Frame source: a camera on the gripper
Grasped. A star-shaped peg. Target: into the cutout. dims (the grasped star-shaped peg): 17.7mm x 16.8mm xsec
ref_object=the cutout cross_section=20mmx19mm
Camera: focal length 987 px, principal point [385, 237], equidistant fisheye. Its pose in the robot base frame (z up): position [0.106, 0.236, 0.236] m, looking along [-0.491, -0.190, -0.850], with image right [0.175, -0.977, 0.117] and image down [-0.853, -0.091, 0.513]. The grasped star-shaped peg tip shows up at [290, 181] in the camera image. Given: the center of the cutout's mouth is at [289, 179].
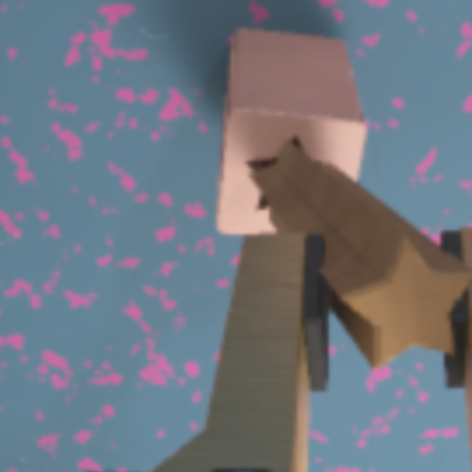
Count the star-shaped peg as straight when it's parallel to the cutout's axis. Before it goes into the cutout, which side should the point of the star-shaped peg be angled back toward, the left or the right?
It should be angled back toward the right.
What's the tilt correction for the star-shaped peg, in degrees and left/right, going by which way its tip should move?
9° right
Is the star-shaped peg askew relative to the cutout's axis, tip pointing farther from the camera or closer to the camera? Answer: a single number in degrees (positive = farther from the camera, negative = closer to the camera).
17
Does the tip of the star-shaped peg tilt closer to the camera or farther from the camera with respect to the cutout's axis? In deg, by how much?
Farther, 17 degrees
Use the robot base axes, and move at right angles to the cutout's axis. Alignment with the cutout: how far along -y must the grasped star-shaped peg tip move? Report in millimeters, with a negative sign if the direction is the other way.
0
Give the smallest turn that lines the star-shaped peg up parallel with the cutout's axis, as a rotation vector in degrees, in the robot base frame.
[-6, -18, 0]
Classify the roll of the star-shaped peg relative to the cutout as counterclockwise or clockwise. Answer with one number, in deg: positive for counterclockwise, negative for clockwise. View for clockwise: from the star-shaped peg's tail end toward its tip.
12
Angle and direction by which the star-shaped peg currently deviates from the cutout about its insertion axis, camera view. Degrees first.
12° counterclockwise
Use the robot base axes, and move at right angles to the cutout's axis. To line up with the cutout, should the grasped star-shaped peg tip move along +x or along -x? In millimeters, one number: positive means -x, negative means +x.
1
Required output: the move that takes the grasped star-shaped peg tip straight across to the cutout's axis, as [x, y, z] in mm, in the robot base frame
[-0.8, 0.0, 0.0]
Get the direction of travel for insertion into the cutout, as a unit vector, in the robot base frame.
[0.00, 0.00, -1.00]
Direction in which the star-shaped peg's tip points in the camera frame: [-0.26, -0.23, 0.94]
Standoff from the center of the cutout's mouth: 2 mm
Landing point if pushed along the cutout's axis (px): [290, 175]
